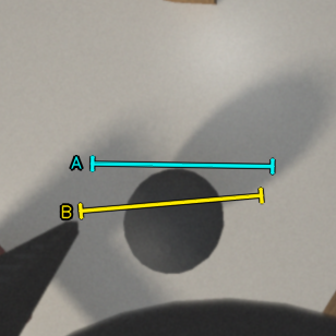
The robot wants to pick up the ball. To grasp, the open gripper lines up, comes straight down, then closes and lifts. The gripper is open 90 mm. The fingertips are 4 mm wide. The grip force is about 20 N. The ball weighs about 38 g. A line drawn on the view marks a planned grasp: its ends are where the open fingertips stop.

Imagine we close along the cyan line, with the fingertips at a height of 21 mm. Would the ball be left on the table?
Yes.
